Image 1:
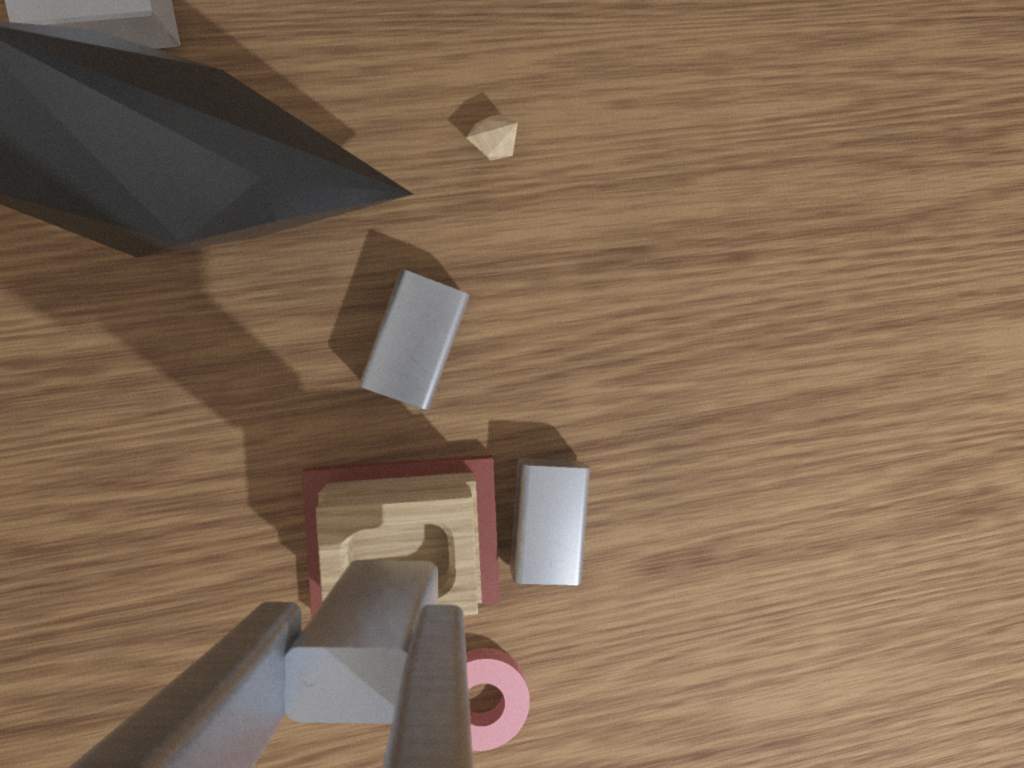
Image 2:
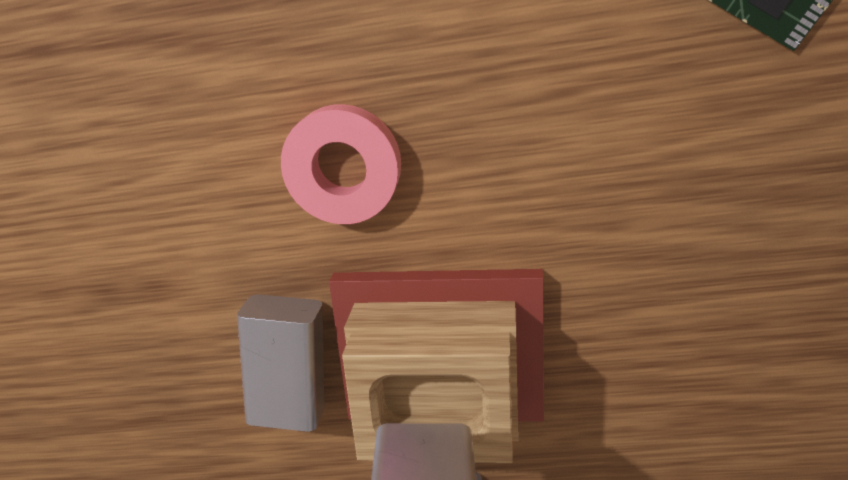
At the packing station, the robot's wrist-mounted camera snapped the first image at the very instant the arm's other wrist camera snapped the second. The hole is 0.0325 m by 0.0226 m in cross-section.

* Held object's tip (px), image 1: (392, 588)
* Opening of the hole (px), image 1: (398, 562)
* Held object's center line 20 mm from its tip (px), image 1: (376, 623)
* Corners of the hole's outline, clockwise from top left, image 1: (345, 532), (447, 524), (450, 591), (349, 601)
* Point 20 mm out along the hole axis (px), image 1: (392, 588)
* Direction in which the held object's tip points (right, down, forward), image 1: [-0.02, -0.08, 1.00]
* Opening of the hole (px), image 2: (429, 411)
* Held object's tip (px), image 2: (424, 447)
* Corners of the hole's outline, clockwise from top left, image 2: (373, 379), (481, 380), (484, 441), (380, 439)
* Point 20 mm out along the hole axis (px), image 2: (421, 456)
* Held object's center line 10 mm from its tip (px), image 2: (424, 472)
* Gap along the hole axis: 18 mm
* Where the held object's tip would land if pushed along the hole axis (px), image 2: (430, 408)
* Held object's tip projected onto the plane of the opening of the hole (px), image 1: (397, 565)

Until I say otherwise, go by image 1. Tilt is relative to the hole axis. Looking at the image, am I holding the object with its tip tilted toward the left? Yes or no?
No

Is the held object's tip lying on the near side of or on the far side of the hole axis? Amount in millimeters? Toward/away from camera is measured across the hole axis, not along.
Far side, 1 mm

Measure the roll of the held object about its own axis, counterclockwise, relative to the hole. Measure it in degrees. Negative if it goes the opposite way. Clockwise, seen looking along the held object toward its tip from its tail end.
-4

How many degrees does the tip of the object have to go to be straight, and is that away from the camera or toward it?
4°, away from the camera

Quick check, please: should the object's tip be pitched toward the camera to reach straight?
No

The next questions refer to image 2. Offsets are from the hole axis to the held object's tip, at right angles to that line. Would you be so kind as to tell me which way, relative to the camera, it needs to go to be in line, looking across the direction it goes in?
Away from the camera

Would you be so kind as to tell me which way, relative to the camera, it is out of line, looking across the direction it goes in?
Toward the camera
